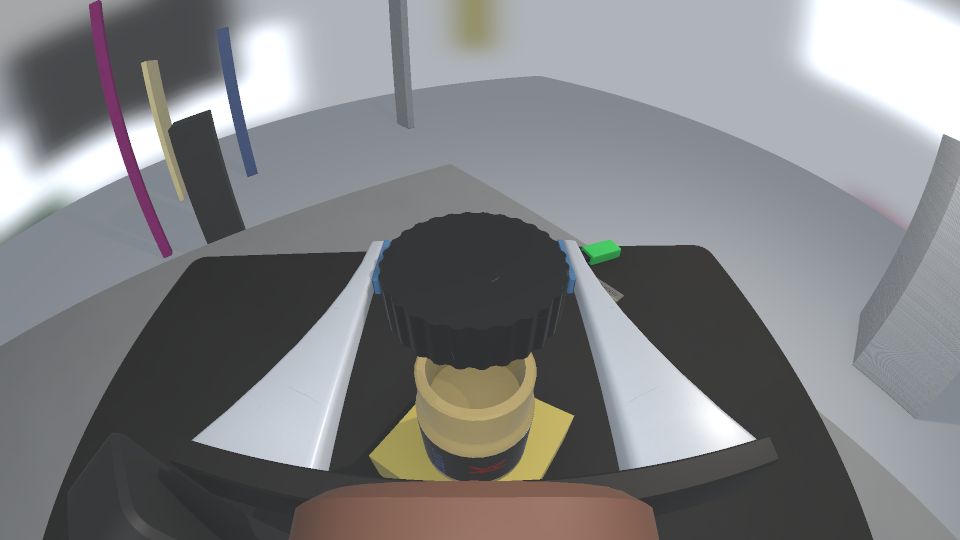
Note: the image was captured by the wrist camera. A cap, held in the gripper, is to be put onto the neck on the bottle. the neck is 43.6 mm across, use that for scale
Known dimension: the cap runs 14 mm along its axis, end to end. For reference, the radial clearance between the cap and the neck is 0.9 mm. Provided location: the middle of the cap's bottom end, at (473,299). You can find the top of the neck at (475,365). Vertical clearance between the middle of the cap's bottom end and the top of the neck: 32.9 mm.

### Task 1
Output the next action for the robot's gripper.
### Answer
It's lined up and straight, so push it straight on.
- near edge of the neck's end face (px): (475,417)
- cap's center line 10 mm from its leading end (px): (473,272)
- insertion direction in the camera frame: [0.01, 0.80, 0.60]
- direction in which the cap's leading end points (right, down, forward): [0.02, 0.80, 0.60]
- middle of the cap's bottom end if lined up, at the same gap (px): (475,297)
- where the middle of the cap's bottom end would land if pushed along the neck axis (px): (474,367)
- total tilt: 0 deg
